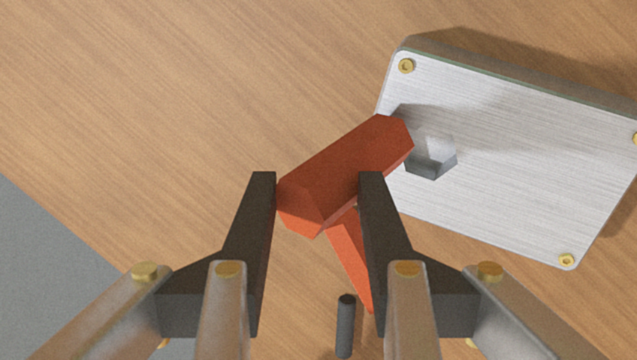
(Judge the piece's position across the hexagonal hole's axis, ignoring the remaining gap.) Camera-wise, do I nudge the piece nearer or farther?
farther
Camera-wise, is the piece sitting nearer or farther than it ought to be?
nearer
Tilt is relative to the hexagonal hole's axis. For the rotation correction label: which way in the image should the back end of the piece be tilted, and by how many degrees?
Right, 20°
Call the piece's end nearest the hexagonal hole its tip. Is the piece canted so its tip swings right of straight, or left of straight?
Right
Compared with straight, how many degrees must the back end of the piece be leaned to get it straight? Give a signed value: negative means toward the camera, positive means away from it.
-13°
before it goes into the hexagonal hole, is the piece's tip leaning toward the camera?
yes
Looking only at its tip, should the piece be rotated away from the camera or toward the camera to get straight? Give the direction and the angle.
Away from the camera, 13°
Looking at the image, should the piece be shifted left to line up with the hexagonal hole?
No
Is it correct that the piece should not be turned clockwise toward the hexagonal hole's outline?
No
